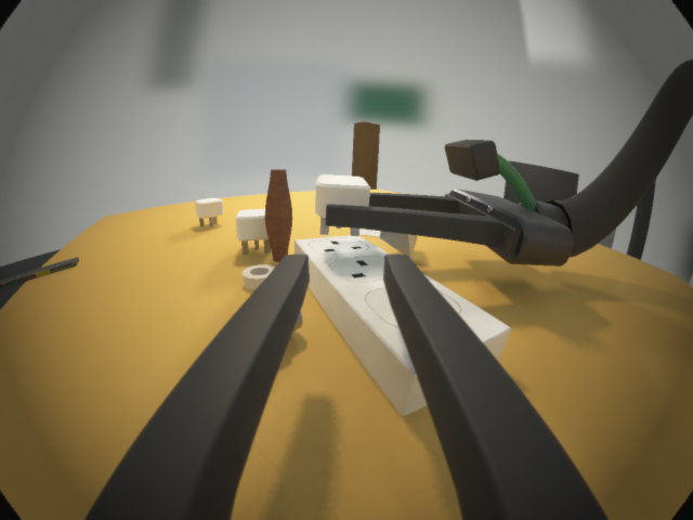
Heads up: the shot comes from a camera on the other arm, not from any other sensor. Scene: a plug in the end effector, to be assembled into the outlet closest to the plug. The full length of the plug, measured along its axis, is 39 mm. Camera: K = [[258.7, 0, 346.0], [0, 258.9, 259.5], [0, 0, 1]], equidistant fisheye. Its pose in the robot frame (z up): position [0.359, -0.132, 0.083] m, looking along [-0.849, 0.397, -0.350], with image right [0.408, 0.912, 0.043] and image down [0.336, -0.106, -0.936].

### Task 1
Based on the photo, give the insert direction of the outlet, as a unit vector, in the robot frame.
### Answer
[0.00, 0.00, -1.00]
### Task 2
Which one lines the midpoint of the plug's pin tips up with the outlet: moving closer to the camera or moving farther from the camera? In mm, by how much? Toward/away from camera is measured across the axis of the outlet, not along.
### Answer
Unclear from this view: somewhere between 5 mm closer and 7 mm farther. A closer look or another angle would help.
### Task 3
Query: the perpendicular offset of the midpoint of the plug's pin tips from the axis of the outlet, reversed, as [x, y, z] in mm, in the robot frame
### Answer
[-0.1, 0.0, 0.0]
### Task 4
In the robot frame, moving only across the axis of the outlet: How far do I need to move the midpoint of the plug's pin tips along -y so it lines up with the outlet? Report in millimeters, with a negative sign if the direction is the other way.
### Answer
0
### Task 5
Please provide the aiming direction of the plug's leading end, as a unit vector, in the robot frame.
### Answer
[-0.12, 0.02, -0.99]
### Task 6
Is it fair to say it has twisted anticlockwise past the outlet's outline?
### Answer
No
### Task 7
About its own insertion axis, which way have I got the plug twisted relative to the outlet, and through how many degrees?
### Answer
Clockwise, through 20 degrees.
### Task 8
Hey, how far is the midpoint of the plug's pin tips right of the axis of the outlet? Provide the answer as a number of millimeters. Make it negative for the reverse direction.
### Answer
0
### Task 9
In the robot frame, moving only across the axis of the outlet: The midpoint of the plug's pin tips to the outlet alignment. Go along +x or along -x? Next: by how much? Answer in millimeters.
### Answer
0 mm
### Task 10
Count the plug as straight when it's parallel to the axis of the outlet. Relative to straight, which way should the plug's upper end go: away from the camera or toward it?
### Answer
Its upper end should go away from the camera.
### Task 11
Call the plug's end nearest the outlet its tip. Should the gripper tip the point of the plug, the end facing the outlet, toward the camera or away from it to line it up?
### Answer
Toward the camera
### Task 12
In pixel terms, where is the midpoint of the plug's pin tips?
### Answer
[338, 230]
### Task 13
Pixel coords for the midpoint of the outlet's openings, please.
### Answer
[338, 245]
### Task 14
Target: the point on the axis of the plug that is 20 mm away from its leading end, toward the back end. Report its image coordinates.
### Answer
[340, 204]
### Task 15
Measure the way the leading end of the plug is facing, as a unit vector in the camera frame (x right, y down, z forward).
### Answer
[-0.07, 0.89, 0.45]
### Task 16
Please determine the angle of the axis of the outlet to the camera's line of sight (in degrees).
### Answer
73
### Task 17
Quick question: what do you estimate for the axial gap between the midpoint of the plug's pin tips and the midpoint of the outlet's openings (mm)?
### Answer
12
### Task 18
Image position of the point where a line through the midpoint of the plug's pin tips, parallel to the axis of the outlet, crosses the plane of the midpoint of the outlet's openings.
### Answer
[338, 245]
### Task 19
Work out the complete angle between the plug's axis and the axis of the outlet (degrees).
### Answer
7
